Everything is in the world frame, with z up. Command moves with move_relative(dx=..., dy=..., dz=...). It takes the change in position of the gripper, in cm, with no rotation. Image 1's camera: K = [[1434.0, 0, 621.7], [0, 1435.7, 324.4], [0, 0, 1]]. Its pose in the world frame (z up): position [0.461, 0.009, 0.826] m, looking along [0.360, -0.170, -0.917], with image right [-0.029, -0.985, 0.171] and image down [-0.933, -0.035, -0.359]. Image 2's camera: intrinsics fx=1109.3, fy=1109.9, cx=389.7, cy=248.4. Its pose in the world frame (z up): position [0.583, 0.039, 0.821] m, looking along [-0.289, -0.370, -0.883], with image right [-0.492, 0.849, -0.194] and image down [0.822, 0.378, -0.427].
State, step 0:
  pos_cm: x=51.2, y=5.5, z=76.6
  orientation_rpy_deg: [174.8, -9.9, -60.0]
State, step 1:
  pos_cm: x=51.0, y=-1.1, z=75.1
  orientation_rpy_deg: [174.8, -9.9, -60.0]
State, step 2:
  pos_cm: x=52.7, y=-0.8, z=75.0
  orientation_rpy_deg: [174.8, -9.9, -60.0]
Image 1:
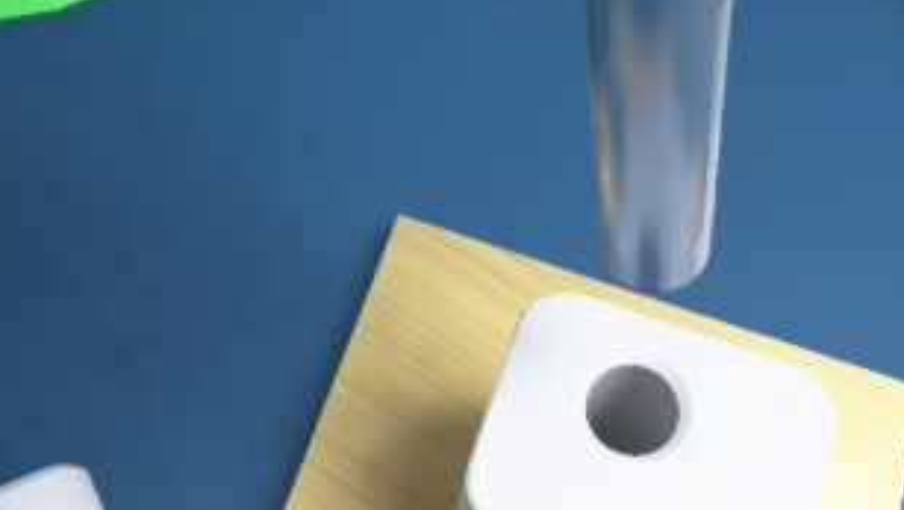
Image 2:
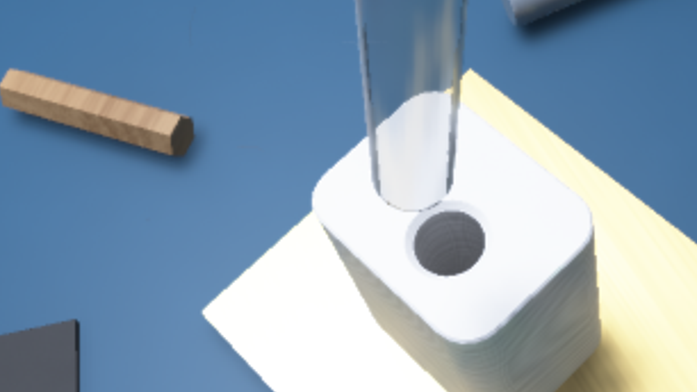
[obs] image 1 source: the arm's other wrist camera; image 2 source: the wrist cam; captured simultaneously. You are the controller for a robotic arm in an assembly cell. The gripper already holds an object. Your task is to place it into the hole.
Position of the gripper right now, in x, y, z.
x=52.7, y=-0.8, z=75.0
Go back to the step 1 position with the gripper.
move_relative(dx=-1.7, dy=-0.3, dz=0.1)
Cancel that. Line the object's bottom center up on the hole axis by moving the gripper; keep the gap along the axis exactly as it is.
move_relative(dx=-0.7, dy=-0.4, dz=0.0)
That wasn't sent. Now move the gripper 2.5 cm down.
move_relative(dx=0.0, dy=0.0, dz=-2.5)
